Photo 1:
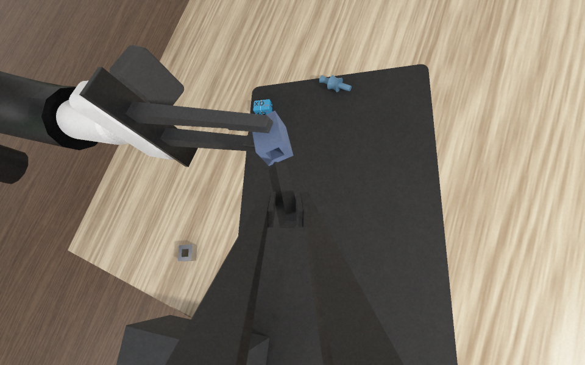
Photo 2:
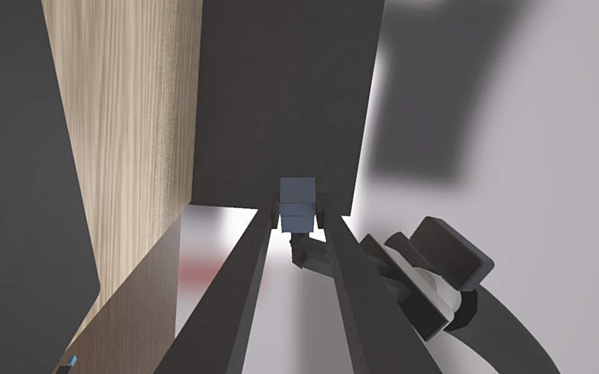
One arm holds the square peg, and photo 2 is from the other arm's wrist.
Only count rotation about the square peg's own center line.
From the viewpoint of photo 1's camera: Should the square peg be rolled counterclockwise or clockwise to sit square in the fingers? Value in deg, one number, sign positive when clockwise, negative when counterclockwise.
-28
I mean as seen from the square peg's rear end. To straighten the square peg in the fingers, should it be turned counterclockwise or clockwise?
counterclockwise
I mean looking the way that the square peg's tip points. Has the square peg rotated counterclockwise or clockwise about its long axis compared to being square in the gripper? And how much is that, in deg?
clockwise, 28 deg
